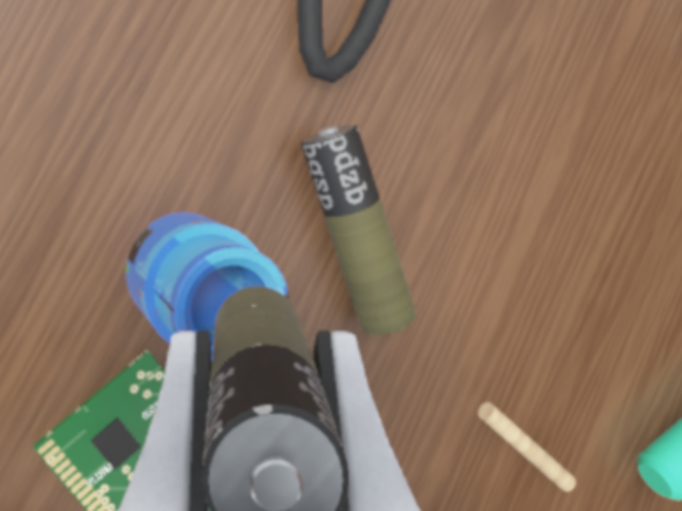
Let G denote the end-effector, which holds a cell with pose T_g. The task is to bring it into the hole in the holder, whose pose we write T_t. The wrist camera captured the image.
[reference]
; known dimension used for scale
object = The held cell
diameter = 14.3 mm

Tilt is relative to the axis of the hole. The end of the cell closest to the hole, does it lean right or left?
It leans right.
